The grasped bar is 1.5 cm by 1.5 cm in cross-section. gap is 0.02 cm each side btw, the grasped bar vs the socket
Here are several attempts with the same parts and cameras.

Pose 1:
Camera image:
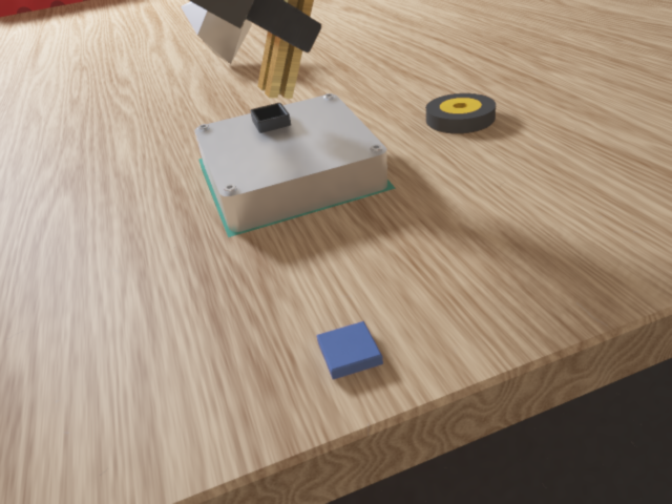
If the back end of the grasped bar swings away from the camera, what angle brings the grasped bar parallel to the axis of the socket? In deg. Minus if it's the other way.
-2
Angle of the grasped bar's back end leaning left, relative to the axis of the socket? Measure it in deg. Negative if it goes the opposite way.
-20
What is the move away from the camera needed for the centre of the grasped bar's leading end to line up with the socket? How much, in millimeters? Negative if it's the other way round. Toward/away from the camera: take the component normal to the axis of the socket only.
-0.7
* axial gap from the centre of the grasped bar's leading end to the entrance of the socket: 10.8 mm

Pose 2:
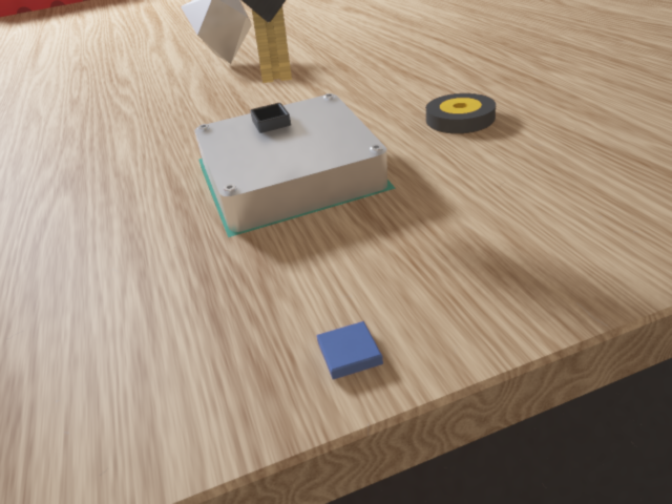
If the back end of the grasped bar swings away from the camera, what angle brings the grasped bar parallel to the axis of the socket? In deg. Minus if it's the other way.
-7
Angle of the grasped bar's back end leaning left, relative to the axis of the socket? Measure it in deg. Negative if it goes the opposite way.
-1
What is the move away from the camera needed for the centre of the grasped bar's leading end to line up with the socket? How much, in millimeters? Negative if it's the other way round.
18.7
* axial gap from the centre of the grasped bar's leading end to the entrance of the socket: 27.5 mm

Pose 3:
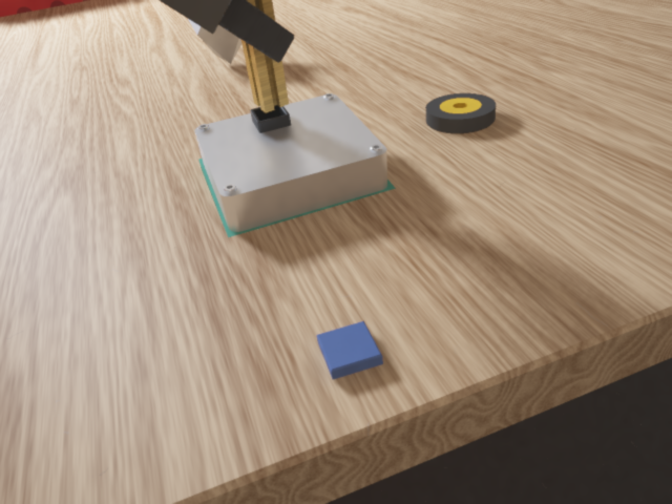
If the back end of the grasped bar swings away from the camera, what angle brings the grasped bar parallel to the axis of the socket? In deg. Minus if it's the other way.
2
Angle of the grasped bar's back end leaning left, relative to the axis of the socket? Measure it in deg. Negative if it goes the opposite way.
1
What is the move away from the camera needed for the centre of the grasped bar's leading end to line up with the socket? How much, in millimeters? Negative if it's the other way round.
0.7
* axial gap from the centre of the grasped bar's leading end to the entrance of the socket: 5.1 mm

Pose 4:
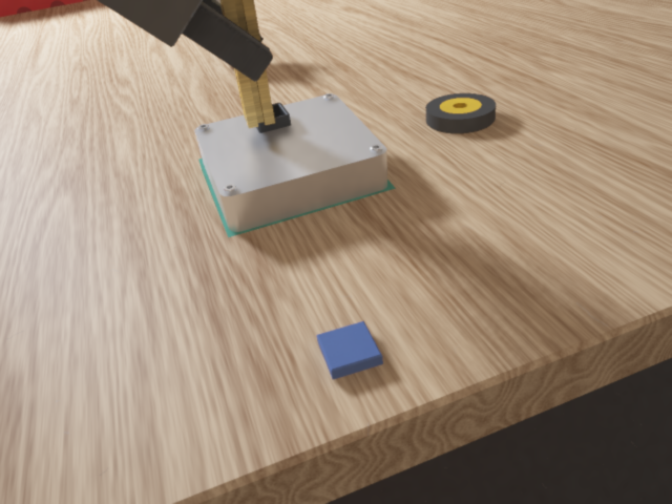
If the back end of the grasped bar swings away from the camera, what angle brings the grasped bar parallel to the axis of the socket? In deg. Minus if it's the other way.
0
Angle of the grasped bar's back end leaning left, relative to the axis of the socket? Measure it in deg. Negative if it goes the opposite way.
0
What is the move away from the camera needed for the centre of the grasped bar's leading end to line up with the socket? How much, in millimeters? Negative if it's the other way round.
8.6
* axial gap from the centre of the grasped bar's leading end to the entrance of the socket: 0.2 mm

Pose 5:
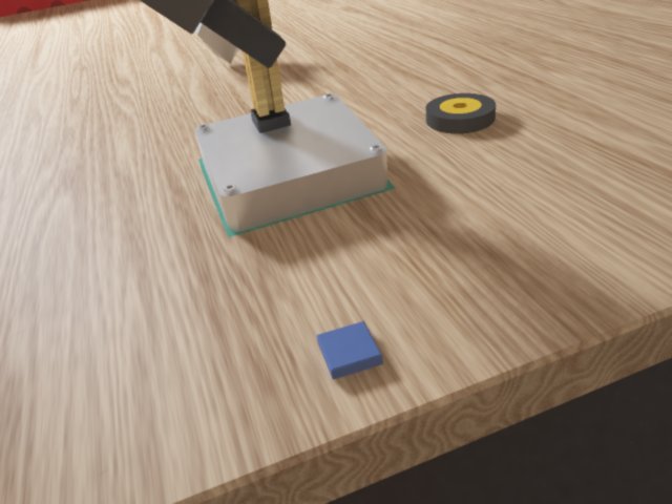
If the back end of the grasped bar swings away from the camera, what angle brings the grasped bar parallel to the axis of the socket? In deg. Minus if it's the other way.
0
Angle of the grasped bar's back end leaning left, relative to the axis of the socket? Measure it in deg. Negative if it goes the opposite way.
0
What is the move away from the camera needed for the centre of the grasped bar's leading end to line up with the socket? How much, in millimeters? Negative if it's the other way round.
0.0
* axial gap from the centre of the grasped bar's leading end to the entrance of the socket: 2.3 mm

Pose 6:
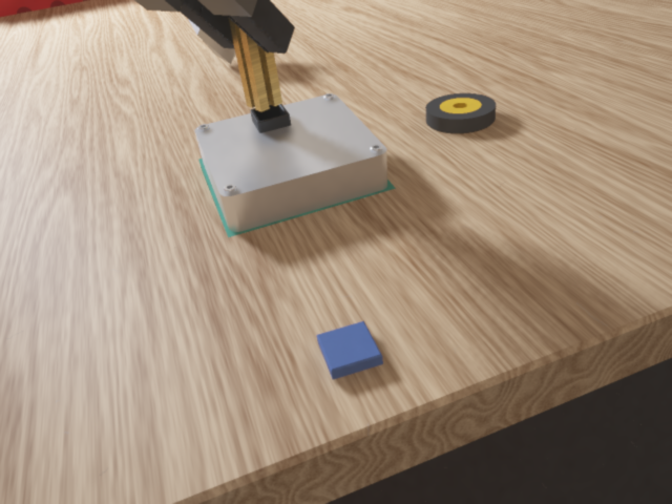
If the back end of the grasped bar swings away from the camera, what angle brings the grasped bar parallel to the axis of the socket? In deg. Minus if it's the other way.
-5
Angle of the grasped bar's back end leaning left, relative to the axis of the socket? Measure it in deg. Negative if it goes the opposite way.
1
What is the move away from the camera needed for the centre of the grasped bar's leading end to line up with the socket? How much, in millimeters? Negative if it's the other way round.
-1.7
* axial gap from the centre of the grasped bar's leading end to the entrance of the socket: 4.1 mm

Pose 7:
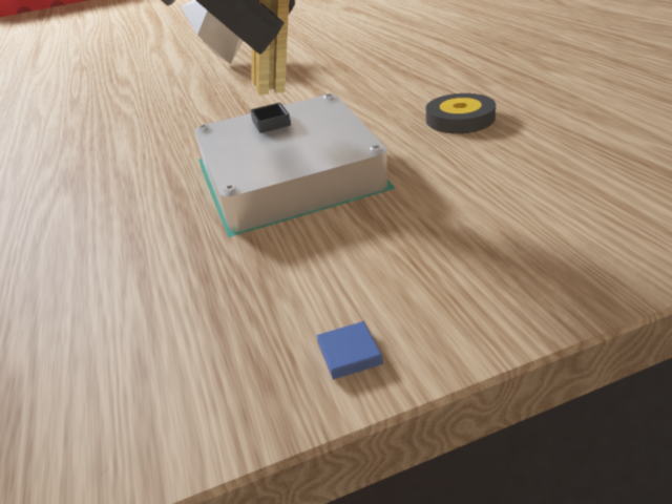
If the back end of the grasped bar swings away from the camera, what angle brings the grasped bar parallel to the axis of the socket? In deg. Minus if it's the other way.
10
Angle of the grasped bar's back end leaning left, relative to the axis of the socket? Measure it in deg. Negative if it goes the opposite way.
-9
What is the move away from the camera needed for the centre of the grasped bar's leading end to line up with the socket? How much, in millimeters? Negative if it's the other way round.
-0.7
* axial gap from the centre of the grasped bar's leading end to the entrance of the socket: 15.0 mm

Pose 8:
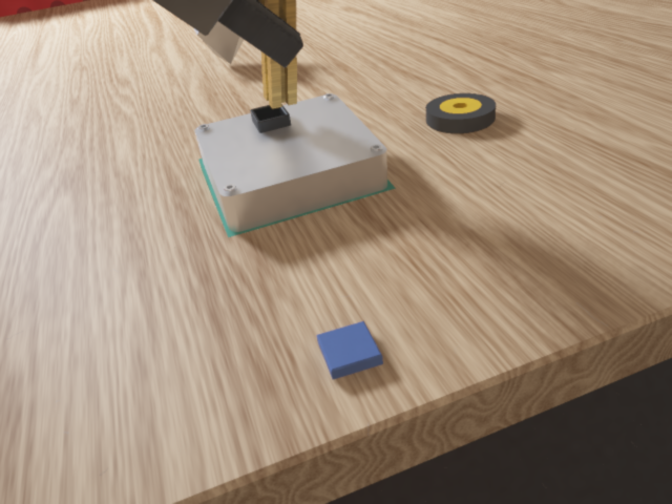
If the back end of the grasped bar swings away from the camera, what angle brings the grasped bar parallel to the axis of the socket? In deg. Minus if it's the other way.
3
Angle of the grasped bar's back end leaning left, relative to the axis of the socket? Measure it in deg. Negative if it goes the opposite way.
-7
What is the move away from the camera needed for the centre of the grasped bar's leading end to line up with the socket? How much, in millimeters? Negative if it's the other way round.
-1.3
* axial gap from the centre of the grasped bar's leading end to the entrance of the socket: 5.4 mm
